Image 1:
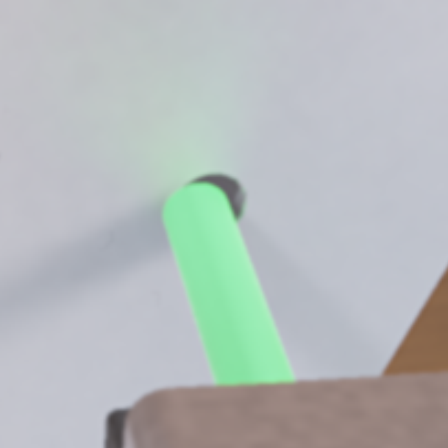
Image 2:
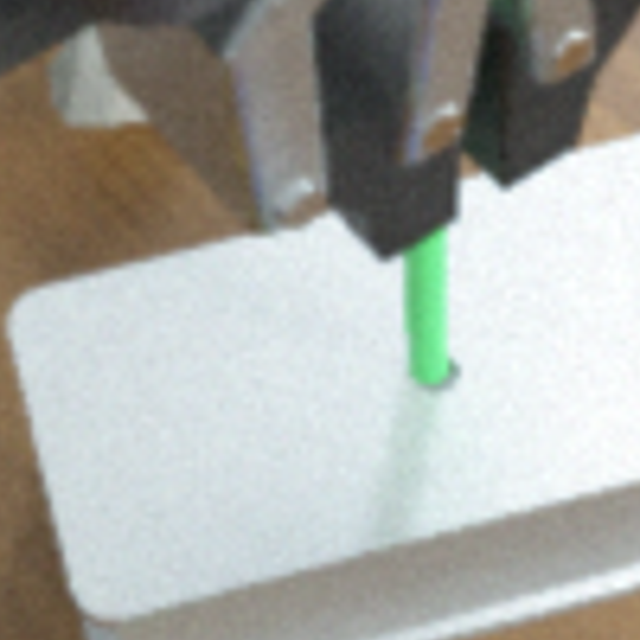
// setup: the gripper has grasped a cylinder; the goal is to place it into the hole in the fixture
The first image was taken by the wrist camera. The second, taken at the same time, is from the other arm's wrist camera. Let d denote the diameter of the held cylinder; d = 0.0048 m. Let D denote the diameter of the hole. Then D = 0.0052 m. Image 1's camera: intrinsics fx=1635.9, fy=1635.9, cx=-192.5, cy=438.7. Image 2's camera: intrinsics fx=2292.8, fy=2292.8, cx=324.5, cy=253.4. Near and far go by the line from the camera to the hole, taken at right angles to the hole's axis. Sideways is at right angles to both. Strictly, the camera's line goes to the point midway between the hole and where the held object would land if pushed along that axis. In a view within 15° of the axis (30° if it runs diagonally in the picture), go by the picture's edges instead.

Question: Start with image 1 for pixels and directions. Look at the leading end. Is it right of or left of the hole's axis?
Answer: Left
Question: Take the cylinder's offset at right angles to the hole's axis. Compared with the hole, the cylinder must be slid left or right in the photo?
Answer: Right
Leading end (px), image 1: (195, 211)
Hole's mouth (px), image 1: (210, 205)
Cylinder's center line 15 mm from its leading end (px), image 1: (234, 324)
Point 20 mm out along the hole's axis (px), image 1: (266, 360)
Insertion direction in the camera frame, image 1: [0.01, -0.62, 0.78]
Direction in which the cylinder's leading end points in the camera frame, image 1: [0.01, -0.62, 0.78]
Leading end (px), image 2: (427, 366)
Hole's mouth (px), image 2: (435, 372)
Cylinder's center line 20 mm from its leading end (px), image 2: (424, 260)
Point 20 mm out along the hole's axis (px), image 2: (434, 266)
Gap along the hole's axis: 0.1 mm
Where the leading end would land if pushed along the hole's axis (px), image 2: (427, 367)
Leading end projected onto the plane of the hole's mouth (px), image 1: (195, 210)
